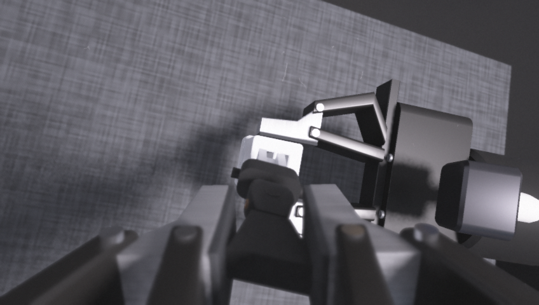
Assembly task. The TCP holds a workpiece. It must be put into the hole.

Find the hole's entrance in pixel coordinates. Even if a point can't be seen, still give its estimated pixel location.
[275, 165]
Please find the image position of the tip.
[268, 162]
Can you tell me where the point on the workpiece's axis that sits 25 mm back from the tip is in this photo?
[268, 183]
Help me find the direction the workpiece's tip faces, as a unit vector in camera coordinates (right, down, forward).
[-0.01, -0.30, 0.95]
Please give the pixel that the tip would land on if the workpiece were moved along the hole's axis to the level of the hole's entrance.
[257, 162]
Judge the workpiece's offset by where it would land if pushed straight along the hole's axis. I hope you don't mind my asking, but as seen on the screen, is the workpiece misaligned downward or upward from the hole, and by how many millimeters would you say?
Upward, 1 mm
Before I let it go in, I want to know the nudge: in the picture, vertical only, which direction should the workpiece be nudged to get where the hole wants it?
Down
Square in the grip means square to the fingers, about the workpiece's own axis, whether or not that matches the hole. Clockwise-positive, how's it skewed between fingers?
+16.0°
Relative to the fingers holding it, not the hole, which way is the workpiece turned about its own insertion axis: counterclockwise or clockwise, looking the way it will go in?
Clockwise
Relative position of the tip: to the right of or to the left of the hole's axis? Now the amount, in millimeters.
left, 10 mm
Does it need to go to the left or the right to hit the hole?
right
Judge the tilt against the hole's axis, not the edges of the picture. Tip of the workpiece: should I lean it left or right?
Left.
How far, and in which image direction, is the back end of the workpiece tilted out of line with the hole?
13.7° to the left
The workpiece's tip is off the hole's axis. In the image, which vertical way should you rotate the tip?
Down
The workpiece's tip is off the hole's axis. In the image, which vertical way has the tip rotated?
Up
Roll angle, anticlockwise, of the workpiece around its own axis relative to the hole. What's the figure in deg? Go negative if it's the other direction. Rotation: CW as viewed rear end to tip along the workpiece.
-2.7
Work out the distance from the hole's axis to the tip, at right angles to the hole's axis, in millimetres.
10 mm
